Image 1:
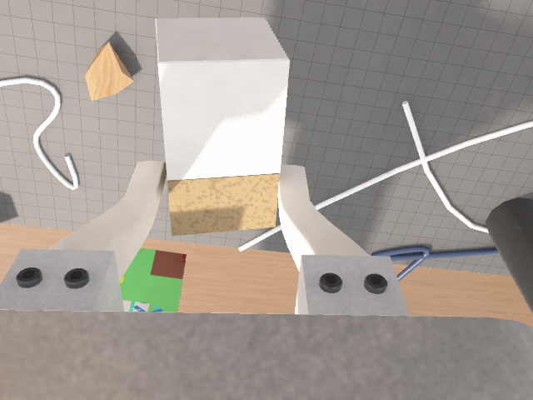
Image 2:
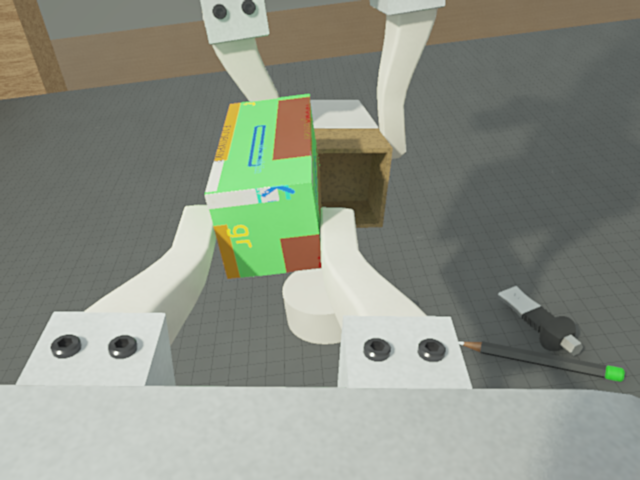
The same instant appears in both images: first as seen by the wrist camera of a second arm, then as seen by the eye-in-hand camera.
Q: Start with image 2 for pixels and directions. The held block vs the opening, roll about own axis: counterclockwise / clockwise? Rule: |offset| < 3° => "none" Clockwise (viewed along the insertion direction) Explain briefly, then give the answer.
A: Across its tip, its midline runs from [238, 140] to [314, 131]
Matched to the opening, that would run from [237, 134] to [314, 137]
So it's rolled about 11° counterclockwise
Answer: counterclockwise
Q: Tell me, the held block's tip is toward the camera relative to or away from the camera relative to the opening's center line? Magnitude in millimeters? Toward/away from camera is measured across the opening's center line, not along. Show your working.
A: Image 2: tip at [276, 136], opening at [344, 190]
Image 1: tip at [139, 278], opening at [218, 199]
Let g be the gap along the axis, d the offset away from image 2's camera, and s the offset to the right in image 2
s ≈ -13.5 mm
In image 2 it looks -22.5 mm out along the axis: 0.48 g + 0.87 d + 0.06 s = -22.5
In image 1 it looks 20.8 mm out along the axis: 0.79 g - 0.59 d + 0.17 s = 20.8
Solving: g = 7.5 mm, d = -29.1 mm
Answer: toward, 29.1 mm
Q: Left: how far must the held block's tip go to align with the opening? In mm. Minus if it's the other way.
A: -13.5
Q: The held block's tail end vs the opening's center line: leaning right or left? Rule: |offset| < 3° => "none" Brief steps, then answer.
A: Tip at [276, 136]
50 mm back along its center line: [267, 229]
If it were straight, that would be at [300, 218]
The difference has a component of 35.2 px left
At about 4.54 px/mm, that's 35.2 / 4.54 = 7.8 mm
Its tail end leans asin(7.8 / 50) = 9° that way, so its tip points right
Answer: left
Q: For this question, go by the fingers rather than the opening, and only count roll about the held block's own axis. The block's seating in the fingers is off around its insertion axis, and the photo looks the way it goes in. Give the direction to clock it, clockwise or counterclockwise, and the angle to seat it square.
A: clockwise, 9°
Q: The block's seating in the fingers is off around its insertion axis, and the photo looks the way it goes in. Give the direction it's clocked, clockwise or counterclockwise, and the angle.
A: counterclockwise, 9°
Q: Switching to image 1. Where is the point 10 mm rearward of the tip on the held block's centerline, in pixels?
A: [137, 302]
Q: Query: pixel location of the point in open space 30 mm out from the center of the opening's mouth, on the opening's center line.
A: [218, 270]
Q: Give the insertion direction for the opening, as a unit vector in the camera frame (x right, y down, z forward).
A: [0.06, -0.79, -0.61]
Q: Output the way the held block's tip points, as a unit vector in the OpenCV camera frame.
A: [0.21, -0.76, -0.62]
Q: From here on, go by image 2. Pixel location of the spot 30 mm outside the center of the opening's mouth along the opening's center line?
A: [366, 236]
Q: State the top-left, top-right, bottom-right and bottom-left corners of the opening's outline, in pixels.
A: [307, 153], [387, 152], [379, 223], [303, 226]
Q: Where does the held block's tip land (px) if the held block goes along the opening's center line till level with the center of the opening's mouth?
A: [273, 126]
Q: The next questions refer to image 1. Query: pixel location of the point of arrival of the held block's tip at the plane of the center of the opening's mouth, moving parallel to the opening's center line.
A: [136, 257]
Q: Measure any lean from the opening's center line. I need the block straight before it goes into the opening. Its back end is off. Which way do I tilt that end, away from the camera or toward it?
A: Toward the camera.
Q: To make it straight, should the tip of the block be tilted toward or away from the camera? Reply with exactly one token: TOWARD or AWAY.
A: AWAY
